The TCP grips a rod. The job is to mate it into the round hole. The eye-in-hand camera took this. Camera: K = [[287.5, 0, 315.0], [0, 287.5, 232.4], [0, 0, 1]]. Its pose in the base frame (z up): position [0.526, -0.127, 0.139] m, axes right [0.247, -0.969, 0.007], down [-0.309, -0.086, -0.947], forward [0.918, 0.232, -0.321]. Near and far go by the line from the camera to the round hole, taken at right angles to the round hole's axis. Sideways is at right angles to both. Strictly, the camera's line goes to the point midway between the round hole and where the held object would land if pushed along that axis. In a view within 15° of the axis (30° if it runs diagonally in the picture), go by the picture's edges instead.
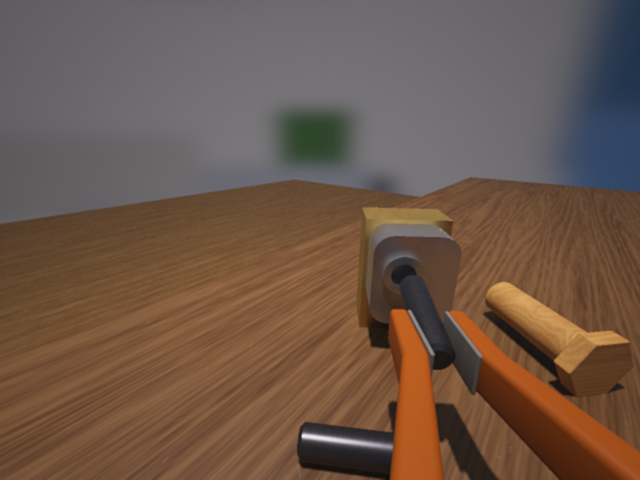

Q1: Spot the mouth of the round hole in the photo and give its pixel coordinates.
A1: (403, 276)

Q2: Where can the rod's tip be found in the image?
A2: (411, 284)

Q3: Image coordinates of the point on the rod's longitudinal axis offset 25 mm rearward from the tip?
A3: (421, 313)

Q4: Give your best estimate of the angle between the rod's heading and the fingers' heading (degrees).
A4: 10

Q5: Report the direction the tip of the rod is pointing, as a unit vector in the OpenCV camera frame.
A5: [0.11, -0.41, 0.91]

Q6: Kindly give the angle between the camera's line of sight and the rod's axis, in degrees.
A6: 36

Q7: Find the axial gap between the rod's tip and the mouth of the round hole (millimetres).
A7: 9.6

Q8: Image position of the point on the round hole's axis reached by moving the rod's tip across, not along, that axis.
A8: (407, 283)

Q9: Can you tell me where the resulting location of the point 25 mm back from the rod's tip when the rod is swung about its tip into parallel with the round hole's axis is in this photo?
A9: (424, 309)

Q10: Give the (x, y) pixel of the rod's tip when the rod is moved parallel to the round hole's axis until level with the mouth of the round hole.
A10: (408, 276)

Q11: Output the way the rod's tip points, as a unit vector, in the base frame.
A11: [0.99, 0.14, 0.10]

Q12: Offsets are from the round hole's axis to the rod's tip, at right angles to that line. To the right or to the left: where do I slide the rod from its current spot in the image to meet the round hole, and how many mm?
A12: To the left, 2.0 mm

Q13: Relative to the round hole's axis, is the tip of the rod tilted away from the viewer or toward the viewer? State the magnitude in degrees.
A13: 4 deg toward

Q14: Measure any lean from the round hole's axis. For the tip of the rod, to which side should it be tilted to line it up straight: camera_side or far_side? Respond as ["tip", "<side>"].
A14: ["tip", "far_side"]

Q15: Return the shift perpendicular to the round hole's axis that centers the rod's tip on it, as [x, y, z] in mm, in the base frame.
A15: [-0.4, 2.4, 0.1]

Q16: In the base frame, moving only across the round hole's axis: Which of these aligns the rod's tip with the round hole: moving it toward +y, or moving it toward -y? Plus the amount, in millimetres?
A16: 2.4 mm +y

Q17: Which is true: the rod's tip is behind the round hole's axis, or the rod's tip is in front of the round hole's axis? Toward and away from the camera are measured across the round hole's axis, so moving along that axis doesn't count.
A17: behind

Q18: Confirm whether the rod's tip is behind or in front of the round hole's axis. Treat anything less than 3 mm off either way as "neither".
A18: neither

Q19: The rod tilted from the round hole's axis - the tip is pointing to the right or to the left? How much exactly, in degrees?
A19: 5 deg right

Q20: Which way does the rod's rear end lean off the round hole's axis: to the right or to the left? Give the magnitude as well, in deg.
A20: 5 deg left

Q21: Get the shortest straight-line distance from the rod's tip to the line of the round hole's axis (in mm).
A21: 2.4
